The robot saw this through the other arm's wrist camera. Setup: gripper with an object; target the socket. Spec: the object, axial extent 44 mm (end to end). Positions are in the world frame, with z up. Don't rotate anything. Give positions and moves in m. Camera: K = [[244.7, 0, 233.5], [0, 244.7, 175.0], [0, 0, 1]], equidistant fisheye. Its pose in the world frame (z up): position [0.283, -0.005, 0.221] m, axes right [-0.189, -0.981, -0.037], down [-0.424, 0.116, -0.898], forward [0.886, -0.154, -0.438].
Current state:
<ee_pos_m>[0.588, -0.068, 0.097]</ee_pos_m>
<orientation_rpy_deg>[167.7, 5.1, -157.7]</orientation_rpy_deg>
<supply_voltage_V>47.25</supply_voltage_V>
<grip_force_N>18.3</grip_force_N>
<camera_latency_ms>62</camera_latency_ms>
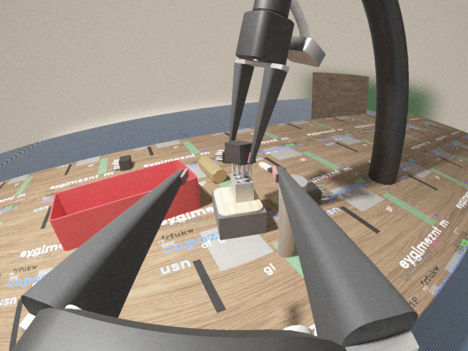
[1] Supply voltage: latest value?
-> 47.25 V

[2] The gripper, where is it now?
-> [0.588, -0.068, 0.097]
